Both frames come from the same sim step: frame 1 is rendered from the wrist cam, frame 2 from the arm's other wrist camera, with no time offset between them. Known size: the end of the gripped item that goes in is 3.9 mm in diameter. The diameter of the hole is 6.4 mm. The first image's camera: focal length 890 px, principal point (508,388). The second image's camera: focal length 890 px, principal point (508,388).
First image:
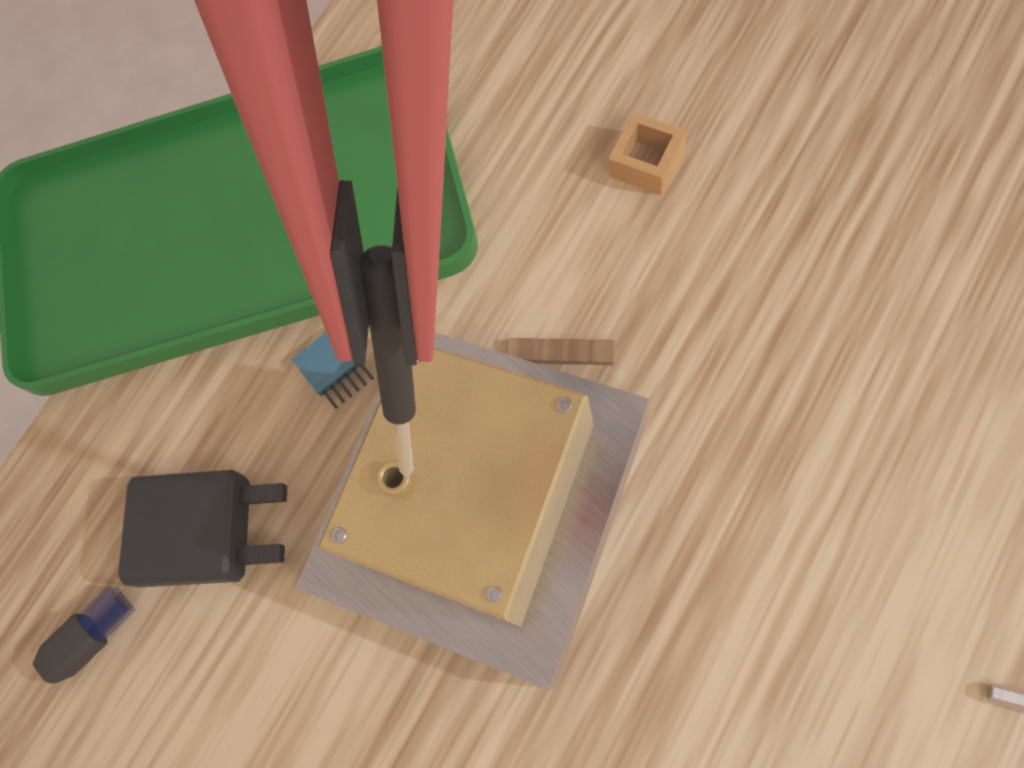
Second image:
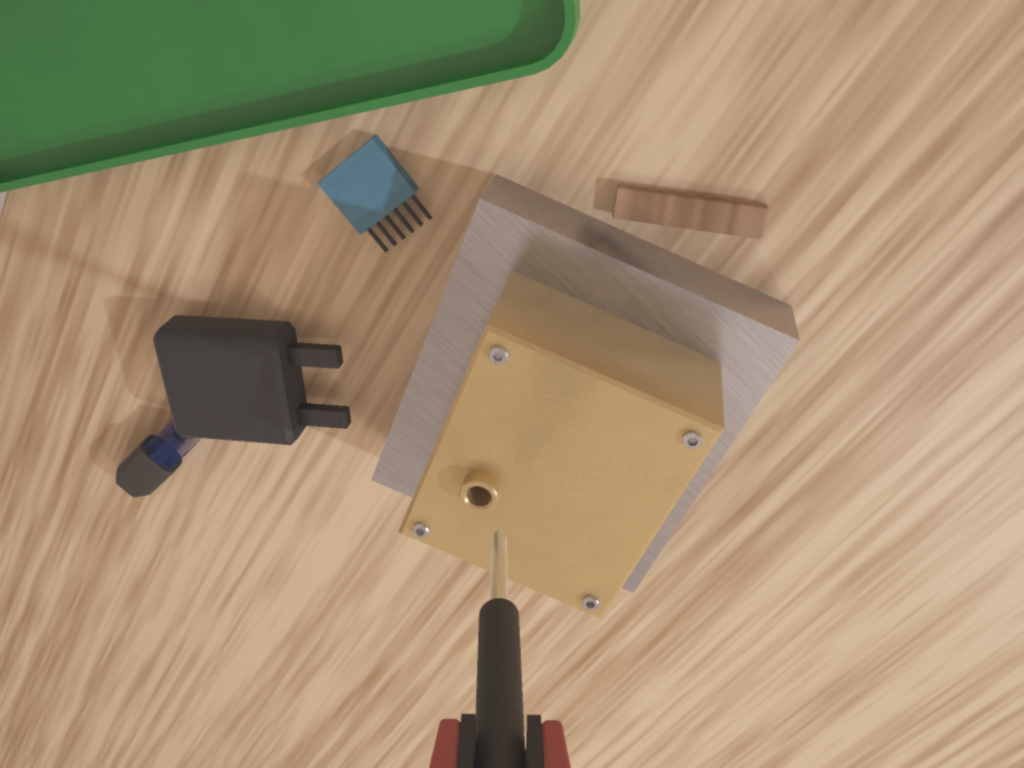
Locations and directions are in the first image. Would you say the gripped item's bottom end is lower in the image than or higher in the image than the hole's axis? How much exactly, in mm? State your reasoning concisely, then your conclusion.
Leading end at (407,477), hole at (392,476)
Gap along the axis ≈ 8.6 mm
Pushed straight in, it lands at (414,483)
Its miss has a component of 7.4 px down in the image
Scale that way ≈ 3.31 px/mm
Offset = 7.4 / 3.31 = 2.2 mm
So: 2.2 mm lower
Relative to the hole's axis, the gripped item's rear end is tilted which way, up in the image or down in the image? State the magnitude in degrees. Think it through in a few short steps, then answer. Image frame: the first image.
Leading end at (407,477)
50 mm back along its center line: (396,388)
If it were straight, that would be at (354,431)
The difference has a component of 44.0 px up in the image
At about 4.05 px/mm, that's 44.0 / 4.05 = 10.9 mm
Its rear end leans asin(10.9 / 50) = 13° that way, so its leading end points down in the image
So: 13° up
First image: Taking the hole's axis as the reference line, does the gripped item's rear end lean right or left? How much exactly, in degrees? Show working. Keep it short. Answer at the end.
Leading end at (407,477)
50 mm back along its center line: (396,388)
If it were straight, that would be at (354,431)
The difference has a component of 38.0 px right
At about 4.1 px/mm, that's 38.0 / 4.1 = 9.3 mm
Its rear end leans asin(9.3 / 50) = 11° that way, so its leading end points left
So: 11° right
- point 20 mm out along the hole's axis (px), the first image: (373,461)
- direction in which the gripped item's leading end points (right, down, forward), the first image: [-0.05, 0.51, 0.86]
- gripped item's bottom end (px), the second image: (498,529)
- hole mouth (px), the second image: (478,497)
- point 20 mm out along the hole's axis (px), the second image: (460,548)
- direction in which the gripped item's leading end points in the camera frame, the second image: [-0.01, -0.30, 0.95]
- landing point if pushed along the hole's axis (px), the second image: (504,508)
